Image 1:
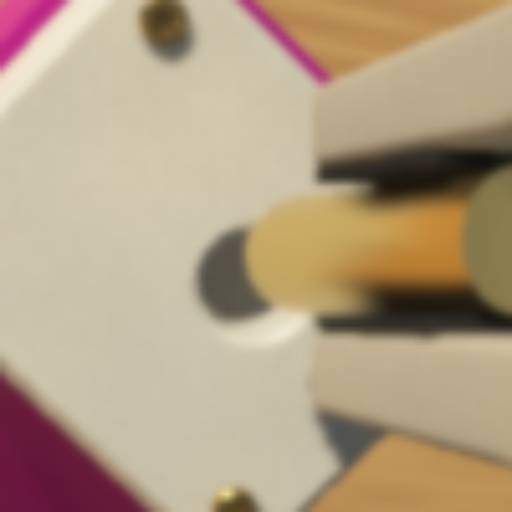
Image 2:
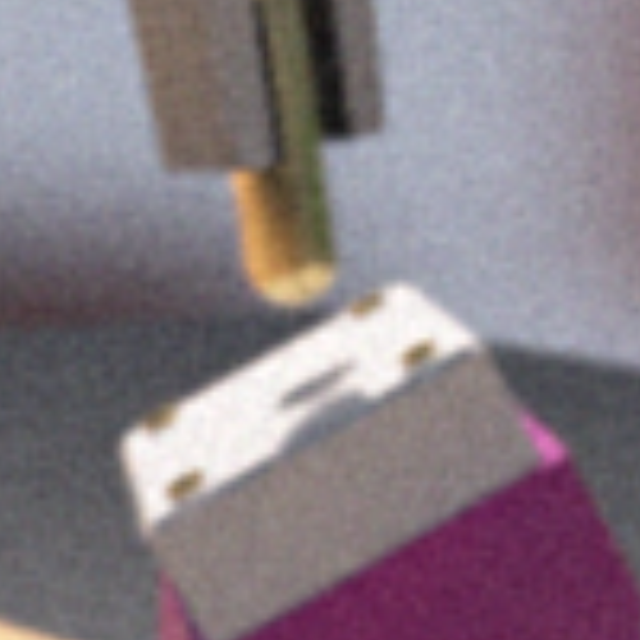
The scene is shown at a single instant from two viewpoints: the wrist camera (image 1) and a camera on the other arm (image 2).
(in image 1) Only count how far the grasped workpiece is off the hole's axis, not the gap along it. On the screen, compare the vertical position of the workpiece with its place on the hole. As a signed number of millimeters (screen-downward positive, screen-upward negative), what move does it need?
+4.3 mm
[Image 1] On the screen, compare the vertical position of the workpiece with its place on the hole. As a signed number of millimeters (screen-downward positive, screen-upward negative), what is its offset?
-4.3 mm
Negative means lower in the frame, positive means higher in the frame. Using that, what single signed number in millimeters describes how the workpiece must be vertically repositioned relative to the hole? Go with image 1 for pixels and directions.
-4.3 mm
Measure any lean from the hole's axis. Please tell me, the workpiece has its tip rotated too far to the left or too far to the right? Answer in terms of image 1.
Too far to the left.
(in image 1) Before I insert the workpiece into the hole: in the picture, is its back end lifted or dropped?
Lifted
